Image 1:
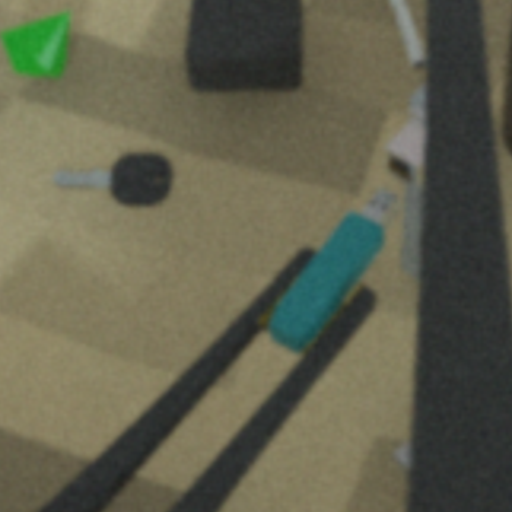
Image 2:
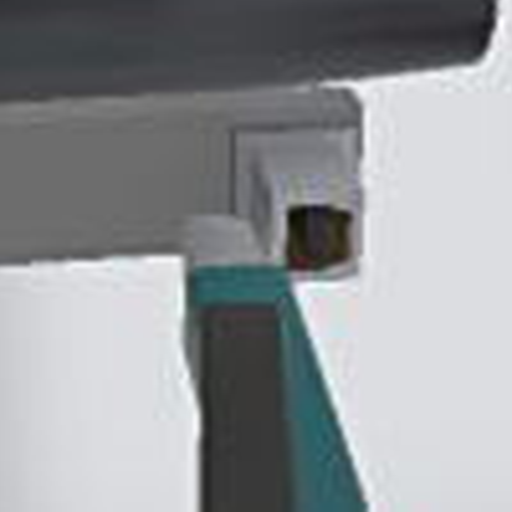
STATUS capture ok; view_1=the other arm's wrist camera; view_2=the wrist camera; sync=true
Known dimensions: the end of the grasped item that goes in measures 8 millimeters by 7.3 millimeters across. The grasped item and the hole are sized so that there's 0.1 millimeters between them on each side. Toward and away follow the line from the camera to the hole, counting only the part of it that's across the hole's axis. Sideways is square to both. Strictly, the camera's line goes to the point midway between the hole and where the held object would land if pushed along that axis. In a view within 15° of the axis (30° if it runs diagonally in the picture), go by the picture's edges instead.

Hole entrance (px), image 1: (400, 168)
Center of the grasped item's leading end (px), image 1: (388, 198)
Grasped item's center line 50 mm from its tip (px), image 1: (291, 329)
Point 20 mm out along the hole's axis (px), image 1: (354, 214)
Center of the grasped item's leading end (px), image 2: (215, 244)
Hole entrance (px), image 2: (318, 237)
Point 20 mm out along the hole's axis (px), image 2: (360, 323)
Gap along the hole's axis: 2.9 mm
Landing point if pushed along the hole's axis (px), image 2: (211, 233)
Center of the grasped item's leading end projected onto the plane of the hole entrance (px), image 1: (395, 192)
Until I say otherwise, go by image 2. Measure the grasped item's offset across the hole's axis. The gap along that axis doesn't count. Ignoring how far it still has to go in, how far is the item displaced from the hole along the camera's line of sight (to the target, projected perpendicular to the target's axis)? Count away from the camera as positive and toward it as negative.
-5.9 mm
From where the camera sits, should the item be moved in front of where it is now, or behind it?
behind
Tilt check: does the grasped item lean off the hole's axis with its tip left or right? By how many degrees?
Right, 3°
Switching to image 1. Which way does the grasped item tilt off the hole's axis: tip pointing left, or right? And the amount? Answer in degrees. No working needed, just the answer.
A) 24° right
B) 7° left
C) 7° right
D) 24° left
B
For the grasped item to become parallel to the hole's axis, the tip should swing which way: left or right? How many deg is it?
Right, 7°
